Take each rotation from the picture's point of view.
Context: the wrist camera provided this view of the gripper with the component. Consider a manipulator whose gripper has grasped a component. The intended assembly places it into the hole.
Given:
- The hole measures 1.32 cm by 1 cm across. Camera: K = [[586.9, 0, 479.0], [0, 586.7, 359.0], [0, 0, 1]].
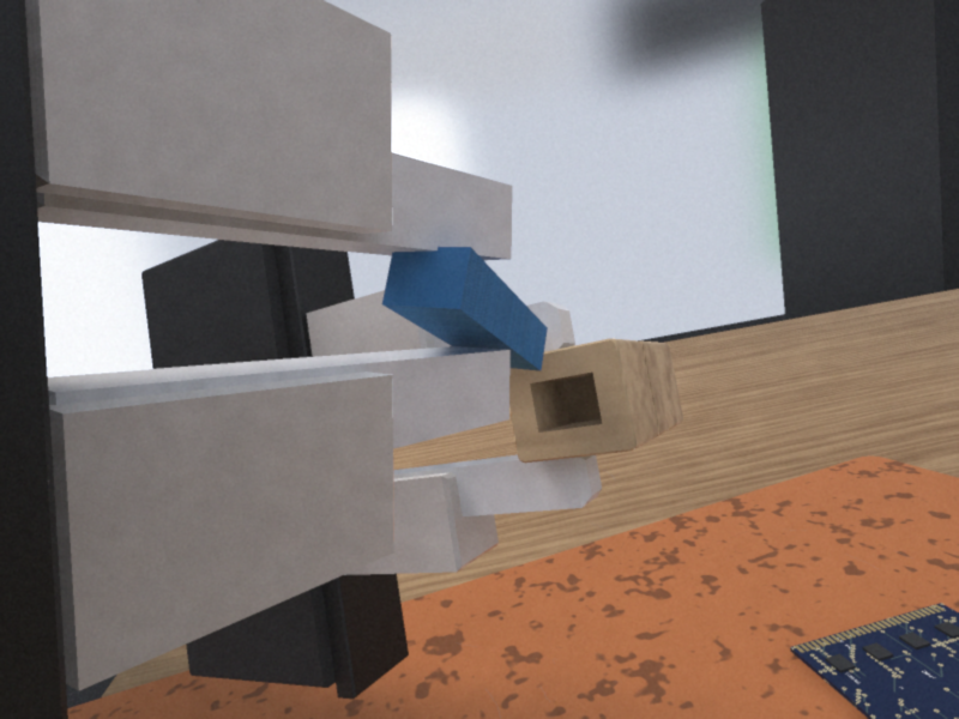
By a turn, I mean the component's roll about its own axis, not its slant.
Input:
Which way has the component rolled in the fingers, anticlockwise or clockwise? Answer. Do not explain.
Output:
clockwise
